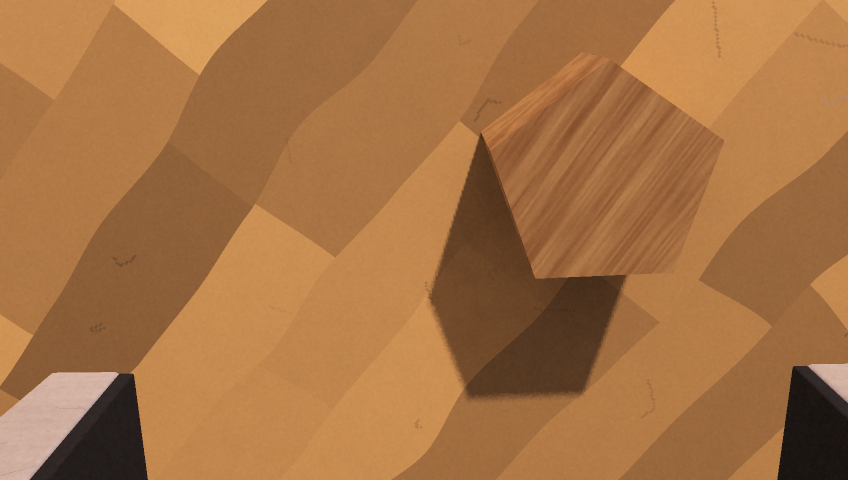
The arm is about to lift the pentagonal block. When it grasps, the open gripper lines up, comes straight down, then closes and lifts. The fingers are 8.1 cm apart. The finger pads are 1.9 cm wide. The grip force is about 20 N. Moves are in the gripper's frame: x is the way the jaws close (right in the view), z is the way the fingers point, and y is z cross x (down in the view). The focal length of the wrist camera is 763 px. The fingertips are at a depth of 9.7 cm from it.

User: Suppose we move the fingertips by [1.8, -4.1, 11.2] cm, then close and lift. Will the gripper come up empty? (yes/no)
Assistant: yes
